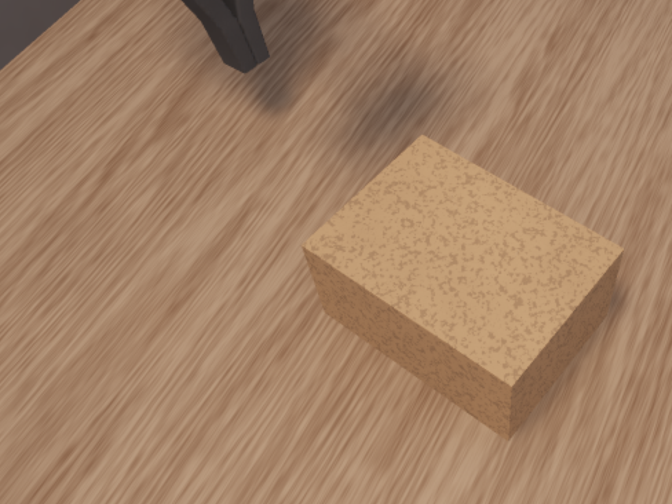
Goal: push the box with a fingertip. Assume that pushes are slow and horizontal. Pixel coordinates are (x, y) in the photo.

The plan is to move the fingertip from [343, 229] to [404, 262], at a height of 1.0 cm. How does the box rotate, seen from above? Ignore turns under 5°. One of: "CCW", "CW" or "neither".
neither
